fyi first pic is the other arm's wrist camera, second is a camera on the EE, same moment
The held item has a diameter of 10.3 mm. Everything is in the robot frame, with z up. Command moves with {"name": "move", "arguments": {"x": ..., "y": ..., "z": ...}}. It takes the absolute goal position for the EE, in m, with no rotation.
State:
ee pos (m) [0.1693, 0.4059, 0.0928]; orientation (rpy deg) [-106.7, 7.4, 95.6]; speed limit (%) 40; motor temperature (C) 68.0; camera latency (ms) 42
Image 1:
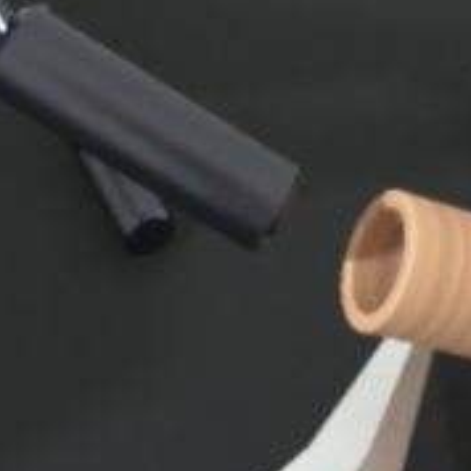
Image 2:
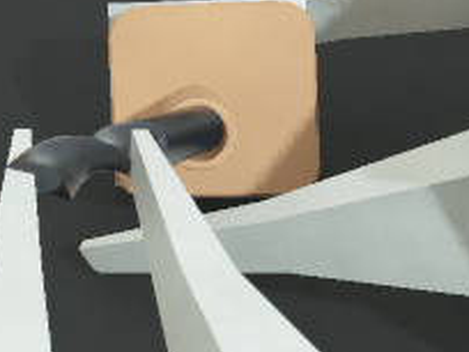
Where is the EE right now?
[0.1693, 0.4059, 0.0928]
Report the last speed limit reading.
40%
